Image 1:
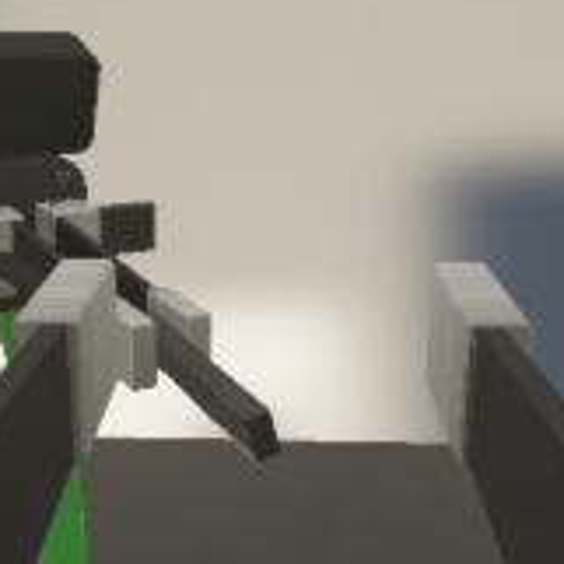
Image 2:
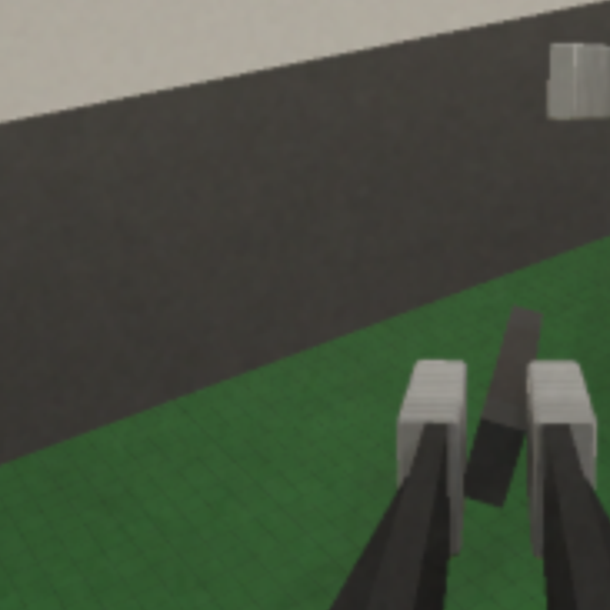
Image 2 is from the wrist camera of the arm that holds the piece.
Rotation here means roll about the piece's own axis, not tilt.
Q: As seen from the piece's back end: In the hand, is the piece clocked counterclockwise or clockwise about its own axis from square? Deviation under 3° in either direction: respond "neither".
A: Clockwise

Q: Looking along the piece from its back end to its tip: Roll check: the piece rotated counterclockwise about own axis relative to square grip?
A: No

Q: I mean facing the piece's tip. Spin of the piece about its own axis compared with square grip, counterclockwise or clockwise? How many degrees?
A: Counterclockwise, 15°
